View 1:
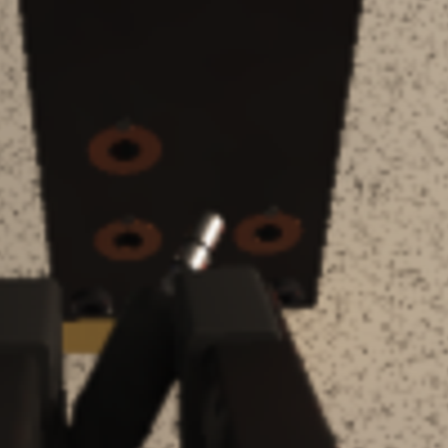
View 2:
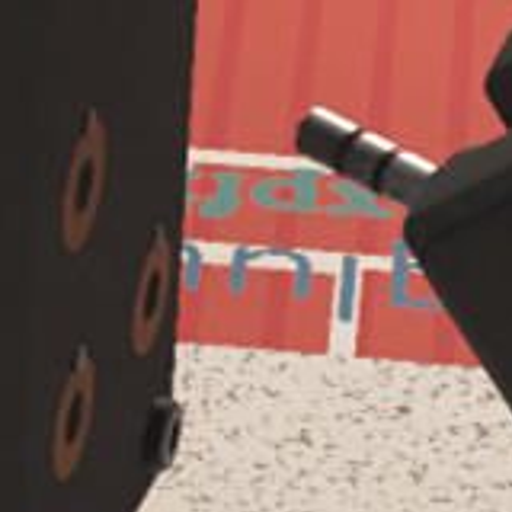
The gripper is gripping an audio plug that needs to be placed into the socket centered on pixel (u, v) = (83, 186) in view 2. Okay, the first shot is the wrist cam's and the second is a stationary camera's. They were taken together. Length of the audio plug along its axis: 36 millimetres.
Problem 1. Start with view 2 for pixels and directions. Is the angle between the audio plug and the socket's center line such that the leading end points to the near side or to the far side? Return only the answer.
far side
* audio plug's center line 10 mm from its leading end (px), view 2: [411, 184]
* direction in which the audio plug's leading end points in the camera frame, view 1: [0.41, -0.76, 0.50]
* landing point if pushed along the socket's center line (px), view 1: [202, 133]
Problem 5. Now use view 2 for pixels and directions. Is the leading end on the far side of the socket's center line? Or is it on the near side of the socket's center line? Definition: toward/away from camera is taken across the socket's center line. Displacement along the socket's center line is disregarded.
far side
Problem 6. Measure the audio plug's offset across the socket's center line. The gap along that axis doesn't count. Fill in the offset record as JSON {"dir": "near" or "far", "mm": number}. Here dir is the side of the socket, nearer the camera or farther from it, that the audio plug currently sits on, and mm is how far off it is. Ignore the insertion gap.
{"dir": "far", "mm": 7.2}
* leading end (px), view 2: [305, 129]
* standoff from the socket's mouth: 13.3 mm
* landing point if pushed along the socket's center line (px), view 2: [127, 94]
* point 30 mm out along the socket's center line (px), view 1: [136, 355]
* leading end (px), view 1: [210, 219]
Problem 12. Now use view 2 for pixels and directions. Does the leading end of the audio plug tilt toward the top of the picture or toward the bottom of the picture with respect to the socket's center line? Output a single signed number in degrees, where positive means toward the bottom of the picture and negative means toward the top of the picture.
-13
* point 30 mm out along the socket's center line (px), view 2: [497, 269]
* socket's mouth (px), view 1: [124, 150]
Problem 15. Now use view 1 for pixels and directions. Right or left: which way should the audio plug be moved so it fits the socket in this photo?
left
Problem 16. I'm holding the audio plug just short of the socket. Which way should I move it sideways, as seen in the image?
Left.
